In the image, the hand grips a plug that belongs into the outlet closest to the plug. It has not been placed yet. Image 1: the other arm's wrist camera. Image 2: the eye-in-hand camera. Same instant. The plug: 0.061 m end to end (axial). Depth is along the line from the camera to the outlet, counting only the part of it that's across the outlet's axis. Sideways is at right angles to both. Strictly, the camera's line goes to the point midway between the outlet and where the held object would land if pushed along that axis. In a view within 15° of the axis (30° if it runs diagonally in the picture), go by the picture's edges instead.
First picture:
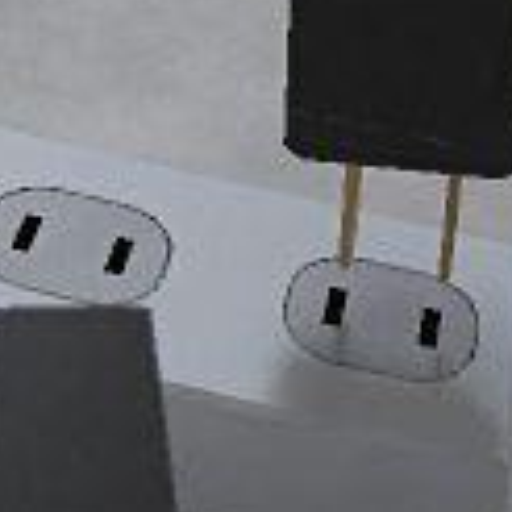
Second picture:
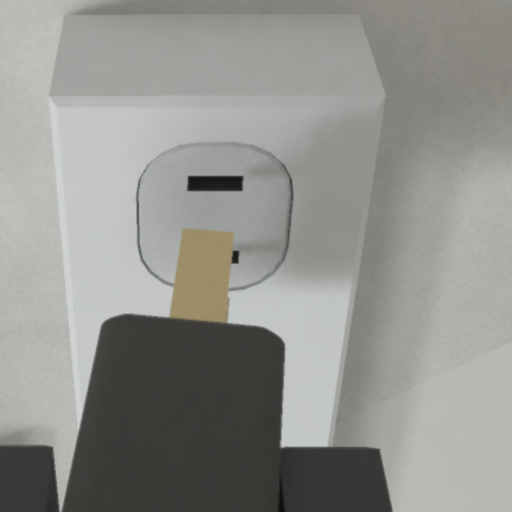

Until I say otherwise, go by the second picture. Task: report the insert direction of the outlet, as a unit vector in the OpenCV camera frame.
[0.01, -0.60, 0.80]
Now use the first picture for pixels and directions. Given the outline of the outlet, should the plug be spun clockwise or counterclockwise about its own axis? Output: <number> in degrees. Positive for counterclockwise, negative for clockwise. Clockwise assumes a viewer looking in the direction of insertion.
0
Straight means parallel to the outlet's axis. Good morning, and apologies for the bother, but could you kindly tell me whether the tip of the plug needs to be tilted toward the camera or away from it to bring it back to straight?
Away
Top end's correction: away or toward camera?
toward
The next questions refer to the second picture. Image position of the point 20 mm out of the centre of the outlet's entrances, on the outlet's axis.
(219, 327)
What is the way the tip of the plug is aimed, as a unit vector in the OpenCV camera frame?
[0.12, -0.70, 0.70]
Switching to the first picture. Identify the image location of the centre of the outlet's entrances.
(382, 317)
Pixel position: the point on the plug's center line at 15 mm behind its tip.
(405, 160)
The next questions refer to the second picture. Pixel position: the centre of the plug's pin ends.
(207, 265)
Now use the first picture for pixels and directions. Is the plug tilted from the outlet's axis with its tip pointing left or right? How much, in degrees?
right, 8°
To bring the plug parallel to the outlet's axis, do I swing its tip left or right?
left
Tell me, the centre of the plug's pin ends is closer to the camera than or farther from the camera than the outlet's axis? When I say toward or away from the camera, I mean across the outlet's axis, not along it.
farther
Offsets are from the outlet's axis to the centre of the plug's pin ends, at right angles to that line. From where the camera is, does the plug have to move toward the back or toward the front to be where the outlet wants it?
front
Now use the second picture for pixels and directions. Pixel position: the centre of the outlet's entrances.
(213, 221)
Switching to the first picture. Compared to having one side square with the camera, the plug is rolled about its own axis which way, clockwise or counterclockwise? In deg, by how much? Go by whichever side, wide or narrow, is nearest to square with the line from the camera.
clockwise, 3°
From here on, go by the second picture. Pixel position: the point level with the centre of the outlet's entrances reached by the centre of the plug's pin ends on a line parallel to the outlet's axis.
(205, 222)
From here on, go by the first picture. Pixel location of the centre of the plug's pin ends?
(396, 261)
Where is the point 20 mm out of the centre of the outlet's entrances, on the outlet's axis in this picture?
(414, 201)
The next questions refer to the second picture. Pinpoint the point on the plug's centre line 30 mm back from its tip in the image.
(180, 479)
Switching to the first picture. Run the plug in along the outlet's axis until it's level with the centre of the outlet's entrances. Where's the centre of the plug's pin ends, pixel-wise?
(382, 311)
